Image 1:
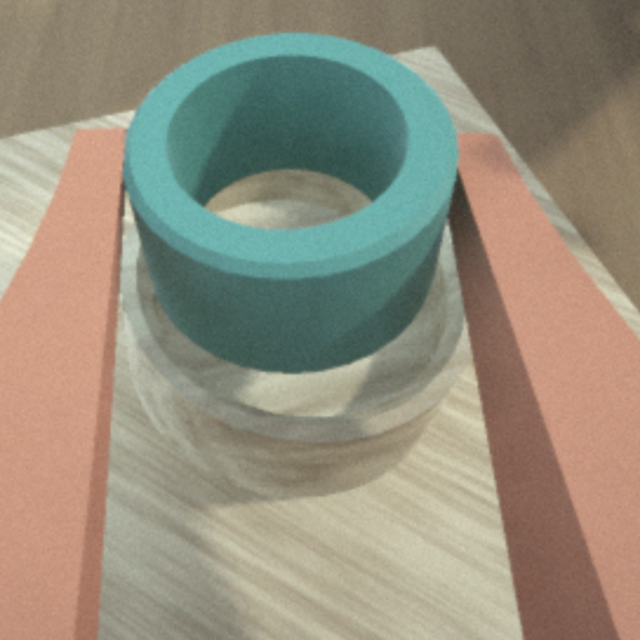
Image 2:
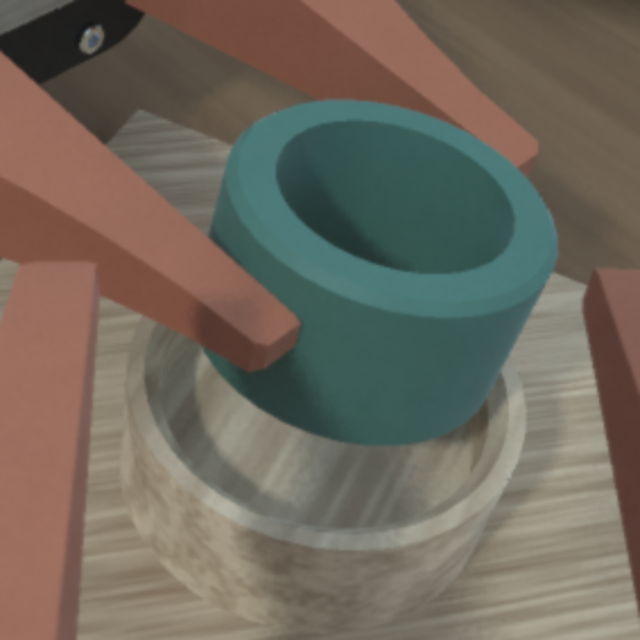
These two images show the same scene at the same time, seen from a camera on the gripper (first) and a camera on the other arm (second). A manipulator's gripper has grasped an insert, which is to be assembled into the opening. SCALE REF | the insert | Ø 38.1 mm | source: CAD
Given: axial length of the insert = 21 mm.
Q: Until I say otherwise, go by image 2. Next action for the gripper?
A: Swing the insert's rear end 4.1 deg to the left and 5.8 deg toward the viewer, pivoting on its bottom. Move the insert 2.5 mm toward the viewer. Then guide it straight in.
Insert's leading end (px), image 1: (288,245)
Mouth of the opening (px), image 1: (299,270)
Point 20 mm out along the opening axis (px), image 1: (318,178)
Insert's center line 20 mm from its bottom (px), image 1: (284,142)
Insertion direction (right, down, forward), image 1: [0.01, 0.62, 0.78]
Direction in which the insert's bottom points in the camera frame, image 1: [0.13, 0.63, 0.77]
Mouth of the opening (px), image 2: (326,379)
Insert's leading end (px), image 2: (343,329)
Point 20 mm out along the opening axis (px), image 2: (356,268)
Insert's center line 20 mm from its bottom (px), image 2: (392,202)
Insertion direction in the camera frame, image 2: [-0.07, 0.63, 0.77]
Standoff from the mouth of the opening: 7.1 mm
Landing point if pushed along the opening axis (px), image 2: (333,366)
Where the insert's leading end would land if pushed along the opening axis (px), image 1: (282,275)

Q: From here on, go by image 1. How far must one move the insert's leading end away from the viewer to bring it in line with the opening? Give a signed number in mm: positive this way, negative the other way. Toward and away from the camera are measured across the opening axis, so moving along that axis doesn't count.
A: +1.4

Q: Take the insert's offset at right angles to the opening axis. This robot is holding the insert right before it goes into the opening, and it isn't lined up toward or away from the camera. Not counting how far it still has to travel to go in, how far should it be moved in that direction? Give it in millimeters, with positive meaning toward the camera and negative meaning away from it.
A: -1.4 mm
